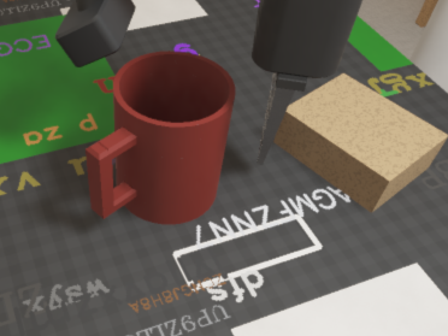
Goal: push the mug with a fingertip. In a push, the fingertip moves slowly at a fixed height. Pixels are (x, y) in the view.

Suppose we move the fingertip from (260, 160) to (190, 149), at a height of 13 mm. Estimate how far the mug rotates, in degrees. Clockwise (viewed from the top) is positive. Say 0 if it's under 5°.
-7
